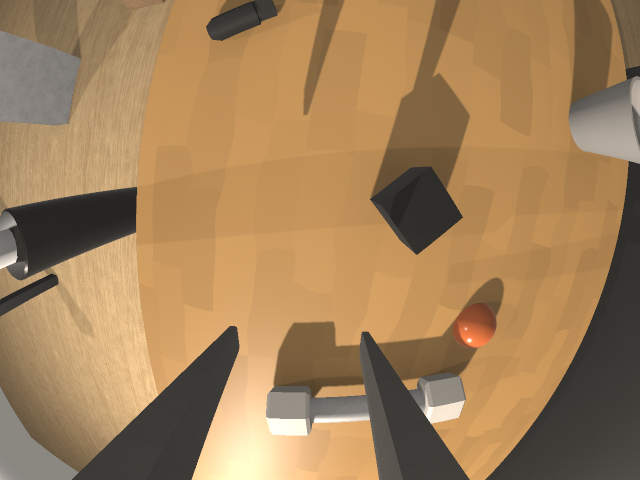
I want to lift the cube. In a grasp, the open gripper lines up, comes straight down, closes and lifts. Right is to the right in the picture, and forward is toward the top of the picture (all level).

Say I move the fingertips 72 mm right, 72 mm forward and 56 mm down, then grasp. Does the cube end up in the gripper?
Yes

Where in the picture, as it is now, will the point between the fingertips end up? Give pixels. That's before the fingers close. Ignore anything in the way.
(410, 196)

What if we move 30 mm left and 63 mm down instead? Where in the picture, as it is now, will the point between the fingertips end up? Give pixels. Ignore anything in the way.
(264, 292)

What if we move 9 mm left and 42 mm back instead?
(286, 395)

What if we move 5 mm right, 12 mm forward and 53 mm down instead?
(310, 283)

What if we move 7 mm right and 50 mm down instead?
(313, 301)
